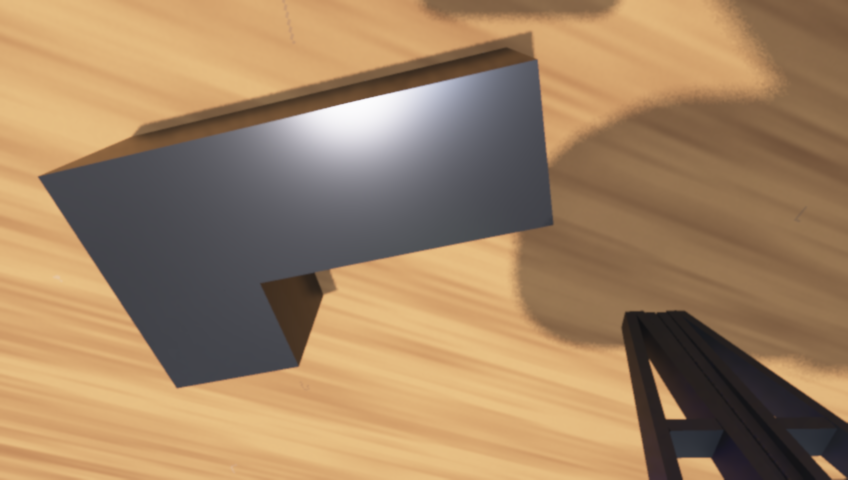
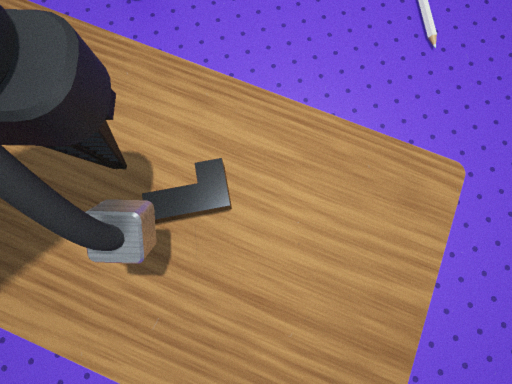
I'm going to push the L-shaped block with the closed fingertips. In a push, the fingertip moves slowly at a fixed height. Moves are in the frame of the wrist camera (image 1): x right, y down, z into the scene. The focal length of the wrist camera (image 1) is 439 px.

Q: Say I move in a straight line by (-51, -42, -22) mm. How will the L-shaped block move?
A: It slides, and turns counterclockwise by about 45° (seen from above).
